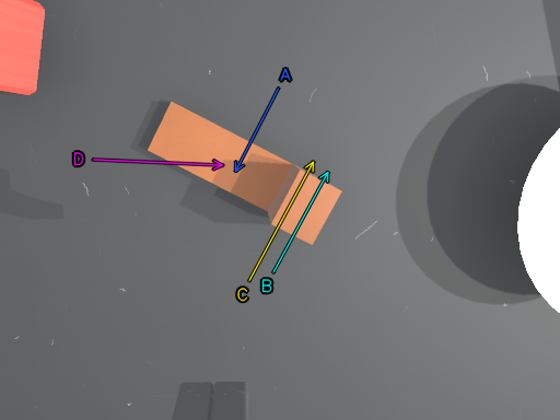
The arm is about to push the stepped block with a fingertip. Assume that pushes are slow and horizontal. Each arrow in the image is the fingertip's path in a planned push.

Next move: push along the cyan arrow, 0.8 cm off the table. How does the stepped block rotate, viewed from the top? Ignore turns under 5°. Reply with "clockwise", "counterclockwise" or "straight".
counterclockwise
